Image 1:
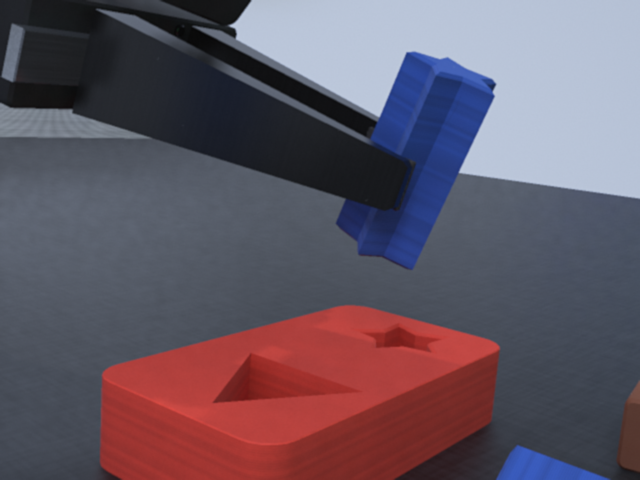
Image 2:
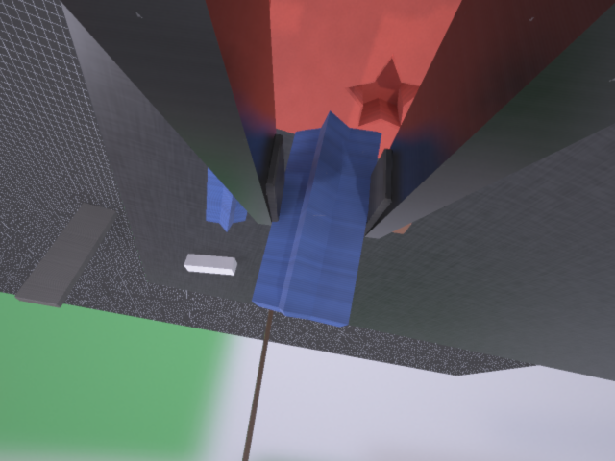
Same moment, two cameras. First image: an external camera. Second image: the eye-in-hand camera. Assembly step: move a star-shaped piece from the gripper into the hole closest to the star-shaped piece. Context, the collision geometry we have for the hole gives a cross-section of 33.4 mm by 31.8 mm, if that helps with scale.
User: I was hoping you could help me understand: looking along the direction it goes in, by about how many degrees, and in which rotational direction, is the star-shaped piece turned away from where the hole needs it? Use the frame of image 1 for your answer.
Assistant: 11° counterclockwise
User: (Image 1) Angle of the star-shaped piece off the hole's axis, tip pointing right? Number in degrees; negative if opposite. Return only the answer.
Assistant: -18
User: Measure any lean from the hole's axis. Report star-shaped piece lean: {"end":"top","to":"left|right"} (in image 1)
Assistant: {"end":"top","to":"right"}
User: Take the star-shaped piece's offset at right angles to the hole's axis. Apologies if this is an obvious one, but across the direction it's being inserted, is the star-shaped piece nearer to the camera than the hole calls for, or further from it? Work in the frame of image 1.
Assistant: nearer
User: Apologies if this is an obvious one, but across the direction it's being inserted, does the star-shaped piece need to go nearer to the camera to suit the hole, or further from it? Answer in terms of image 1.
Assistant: further
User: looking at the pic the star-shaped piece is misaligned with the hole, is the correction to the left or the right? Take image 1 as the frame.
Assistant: to the right
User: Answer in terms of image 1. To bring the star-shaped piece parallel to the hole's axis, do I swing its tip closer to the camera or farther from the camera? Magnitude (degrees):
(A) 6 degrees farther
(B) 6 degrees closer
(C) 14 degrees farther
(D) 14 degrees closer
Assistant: D
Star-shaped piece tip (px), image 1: [378, 246]
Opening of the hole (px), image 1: [401, 337]
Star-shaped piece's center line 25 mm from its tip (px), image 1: [407, 181]
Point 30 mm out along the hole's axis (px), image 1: [409, 257]
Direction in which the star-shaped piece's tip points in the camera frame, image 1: [-0.34, 0.84, 0.42]
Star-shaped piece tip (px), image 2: [339, 137]
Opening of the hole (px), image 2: [384, 100]
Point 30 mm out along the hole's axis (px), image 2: [389, 142]
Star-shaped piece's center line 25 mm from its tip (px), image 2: [326, 200]
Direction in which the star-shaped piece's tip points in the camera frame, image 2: [0.22, -0.95, 0.23]
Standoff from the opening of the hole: 36.3 mm
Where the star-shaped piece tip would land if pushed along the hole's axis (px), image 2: [342, 86]
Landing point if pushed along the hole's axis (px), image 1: [369, 348]
